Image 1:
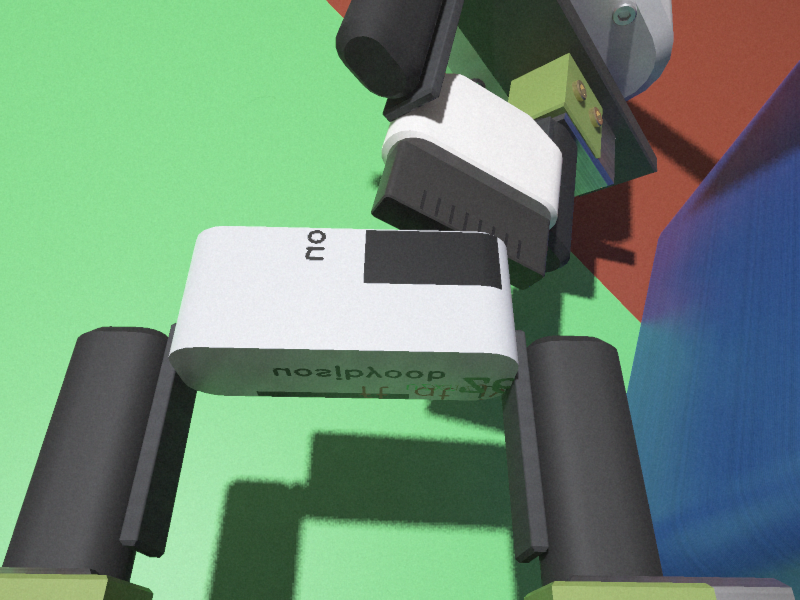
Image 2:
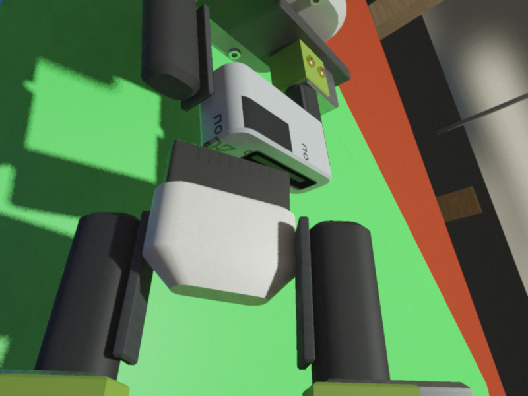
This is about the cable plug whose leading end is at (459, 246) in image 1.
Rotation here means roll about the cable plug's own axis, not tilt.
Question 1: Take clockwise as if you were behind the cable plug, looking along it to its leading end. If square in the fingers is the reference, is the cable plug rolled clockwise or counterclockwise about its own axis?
clockwise

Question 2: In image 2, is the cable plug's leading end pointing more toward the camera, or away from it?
away

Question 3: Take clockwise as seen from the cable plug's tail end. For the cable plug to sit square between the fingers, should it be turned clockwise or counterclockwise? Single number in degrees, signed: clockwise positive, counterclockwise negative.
-23

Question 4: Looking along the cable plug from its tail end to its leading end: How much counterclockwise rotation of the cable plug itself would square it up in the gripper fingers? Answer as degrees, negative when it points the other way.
23
